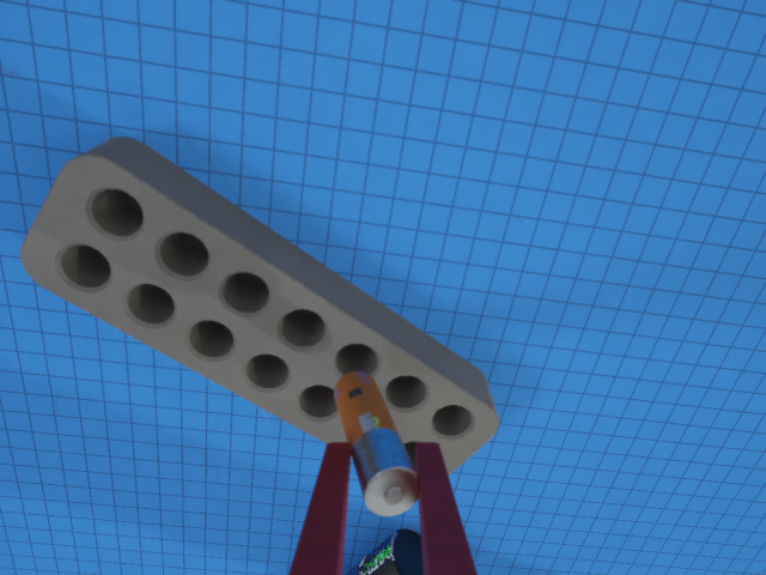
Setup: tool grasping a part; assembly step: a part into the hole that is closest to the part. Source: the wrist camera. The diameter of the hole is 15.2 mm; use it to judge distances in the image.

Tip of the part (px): [355, 390]
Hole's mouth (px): [356, 363]
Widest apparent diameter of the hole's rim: 43 px
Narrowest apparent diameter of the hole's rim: 35 px
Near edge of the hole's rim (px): [356, 345]
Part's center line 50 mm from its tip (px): [393, 493]
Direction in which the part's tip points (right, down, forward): [-0.23, -0.32, 0.92]
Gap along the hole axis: 16.6 mm
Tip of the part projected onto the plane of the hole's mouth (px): [356, 360]
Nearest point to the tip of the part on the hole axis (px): [355, 393]
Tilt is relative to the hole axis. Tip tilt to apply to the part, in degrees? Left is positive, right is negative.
-11°
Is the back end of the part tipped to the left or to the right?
right
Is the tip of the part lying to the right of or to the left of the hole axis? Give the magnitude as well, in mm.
Left, 0.1 mm
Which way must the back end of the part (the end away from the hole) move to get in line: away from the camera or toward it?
Away from the camera
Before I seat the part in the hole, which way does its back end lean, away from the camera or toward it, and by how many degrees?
Toward the camera, by 9 degrees.
